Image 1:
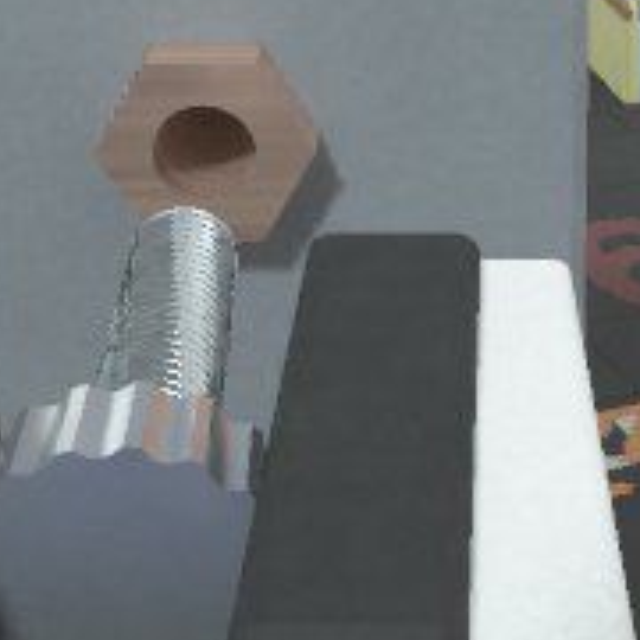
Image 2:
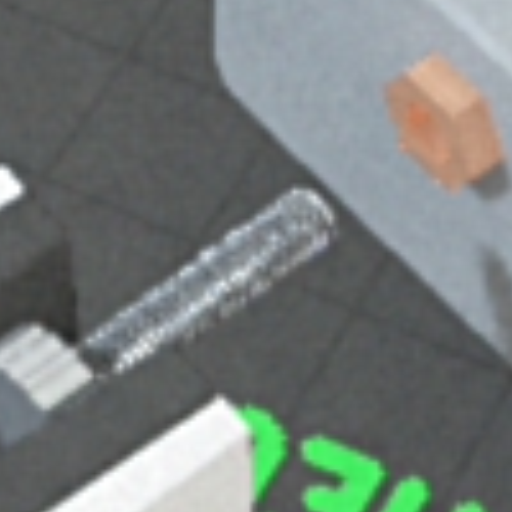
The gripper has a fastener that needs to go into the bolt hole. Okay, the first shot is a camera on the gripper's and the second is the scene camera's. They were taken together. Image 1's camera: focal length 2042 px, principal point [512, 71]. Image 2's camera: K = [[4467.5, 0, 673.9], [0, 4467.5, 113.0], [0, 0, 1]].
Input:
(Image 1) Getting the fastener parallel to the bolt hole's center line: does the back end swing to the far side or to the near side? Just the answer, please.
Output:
Far side

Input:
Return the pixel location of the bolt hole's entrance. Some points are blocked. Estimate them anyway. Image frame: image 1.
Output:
[204, 154]

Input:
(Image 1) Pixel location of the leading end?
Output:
[184, 254]

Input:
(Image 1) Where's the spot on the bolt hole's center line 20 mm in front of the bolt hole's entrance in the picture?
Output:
[157, 303]

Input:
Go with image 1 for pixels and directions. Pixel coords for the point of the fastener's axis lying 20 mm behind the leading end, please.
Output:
[152, 426]

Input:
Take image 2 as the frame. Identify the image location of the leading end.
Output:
[314, 214]

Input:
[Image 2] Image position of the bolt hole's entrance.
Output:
[426, 132]

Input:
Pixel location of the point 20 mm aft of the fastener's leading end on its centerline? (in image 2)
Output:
[150, 331]

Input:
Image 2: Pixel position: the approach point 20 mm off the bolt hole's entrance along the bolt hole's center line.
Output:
[259, 243]

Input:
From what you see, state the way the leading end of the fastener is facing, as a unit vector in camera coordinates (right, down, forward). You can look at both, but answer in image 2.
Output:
[0.69, -0.51, 0.51]

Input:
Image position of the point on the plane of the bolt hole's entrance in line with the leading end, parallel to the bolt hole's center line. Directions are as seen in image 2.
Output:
[430, 136]

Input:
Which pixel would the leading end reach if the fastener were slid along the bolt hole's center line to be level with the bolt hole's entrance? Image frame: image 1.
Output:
[214, 155]
